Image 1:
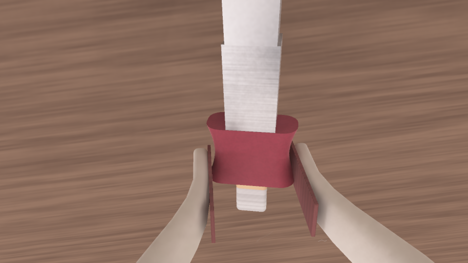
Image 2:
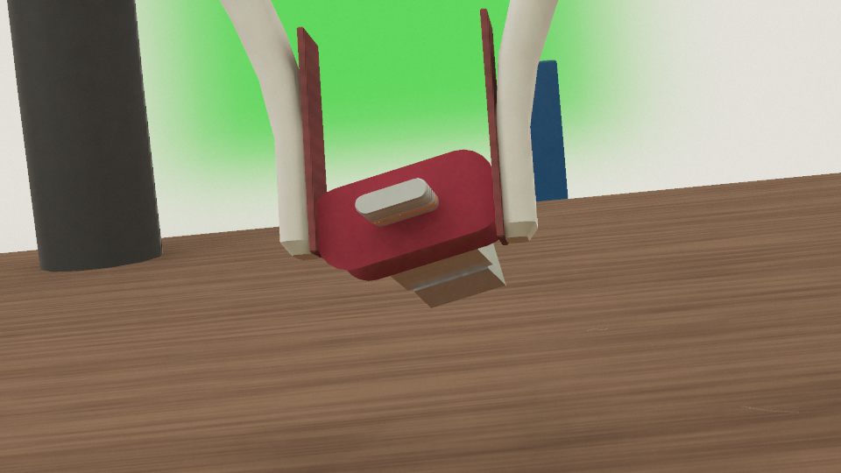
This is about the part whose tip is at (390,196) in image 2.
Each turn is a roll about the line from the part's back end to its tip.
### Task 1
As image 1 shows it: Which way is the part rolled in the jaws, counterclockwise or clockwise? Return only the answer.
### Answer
clockwise
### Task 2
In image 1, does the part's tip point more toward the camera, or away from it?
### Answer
away
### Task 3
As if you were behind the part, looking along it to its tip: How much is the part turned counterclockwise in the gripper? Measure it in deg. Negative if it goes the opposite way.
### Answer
-13
